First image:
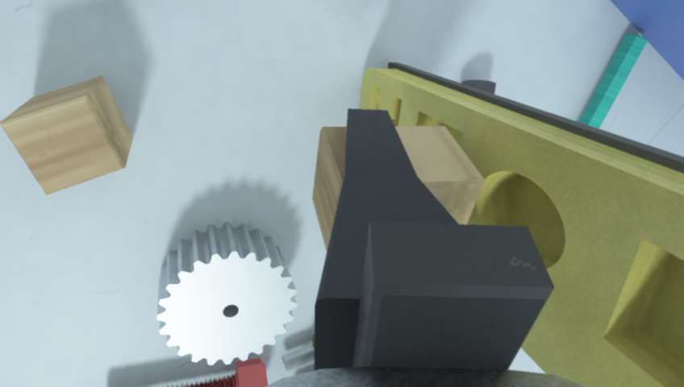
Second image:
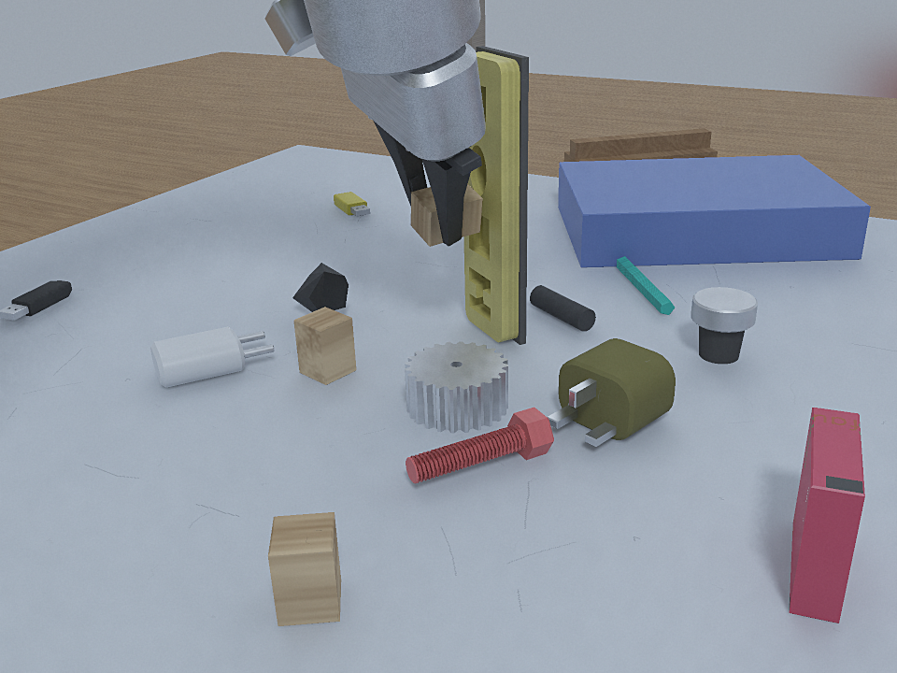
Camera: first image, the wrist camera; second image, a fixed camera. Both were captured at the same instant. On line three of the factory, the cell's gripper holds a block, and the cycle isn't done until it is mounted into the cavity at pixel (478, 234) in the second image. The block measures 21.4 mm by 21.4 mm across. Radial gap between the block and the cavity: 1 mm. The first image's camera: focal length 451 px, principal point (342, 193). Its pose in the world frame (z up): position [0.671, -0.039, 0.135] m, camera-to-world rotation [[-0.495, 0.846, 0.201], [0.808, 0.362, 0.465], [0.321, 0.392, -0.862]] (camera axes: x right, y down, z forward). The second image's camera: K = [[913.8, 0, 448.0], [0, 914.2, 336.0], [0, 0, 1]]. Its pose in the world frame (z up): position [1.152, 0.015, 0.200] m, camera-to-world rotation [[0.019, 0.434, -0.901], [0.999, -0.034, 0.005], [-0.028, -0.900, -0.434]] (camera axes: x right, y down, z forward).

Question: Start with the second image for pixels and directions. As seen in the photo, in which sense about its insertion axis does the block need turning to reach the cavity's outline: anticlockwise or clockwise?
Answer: anticlockwise
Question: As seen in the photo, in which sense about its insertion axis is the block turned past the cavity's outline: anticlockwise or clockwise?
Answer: clockwise
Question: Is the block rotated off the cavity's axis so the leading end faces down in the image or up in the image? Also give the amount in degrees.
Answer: up, 4.5 deg
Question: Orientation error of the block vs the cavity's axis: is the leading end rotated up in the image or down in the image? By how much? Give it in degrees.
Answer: up, 4.5 deg
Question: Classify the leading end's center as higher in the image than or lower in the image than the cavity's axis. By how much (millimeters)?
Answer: higher, 16.2 mm
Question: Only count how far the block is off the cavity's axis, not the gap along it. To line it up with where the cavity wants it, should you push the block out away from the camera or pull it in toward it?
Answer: Push out
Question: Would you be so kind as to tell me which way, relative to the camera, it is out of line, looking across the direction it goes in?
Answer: Toward the camera
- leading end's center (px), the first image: (452, 187)
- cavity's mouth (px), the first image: (431, 162)
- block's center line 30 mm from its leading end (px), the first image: (331, 192)
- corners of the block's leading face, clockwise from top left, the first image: (447, 130), (485, 180), (457, 246), (427, 193)
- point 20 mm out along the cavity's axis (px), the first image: (365, 163)
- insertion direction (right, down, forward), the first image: [0.94, -0.04, 0.33]
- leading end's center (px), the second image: (472, 205)
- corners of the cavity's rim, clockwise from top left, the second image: (468, 208), (489, 219), (489, 260), (469, 248)
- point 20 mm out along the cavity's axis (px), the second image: (446, 240)
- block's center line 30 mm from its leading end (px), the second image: (422, 218)
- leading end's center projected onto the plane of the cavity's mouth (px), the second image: (478, 203)
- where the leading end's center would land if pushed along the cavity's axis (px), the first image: (466, 187)
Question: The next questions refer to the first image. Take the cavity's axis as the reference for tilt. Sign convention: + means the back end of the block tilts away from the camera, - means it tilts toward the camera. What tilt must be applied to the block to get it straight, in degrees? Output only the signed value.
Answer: -4.5
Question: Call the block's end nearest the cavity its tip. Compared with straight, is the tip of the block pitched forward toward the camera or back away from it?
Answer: The tip is pitched forward toward the camera.
